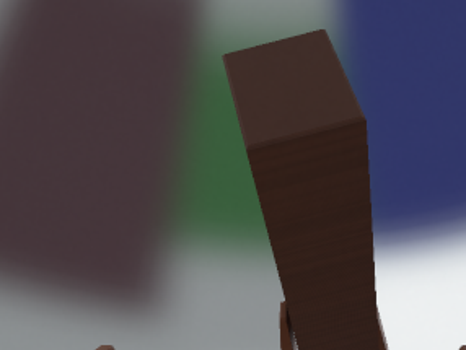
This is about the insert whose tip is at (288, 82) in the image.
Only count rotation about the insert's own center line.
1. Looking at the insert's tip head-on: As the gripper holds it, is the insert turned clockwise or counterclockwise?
Counterclockwise
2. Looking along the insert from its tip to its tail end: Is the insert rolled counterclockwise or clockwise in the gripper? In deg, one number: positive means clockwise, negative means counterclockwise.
-12
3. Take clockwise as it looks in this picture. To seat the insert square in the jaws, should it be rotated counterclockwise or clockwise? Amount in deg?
Clockwise, 12°
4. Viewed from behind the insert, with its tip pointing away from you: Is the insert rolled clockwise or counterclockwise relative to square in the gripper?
Clockwise
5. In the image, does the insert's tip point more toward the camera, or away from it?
Toward
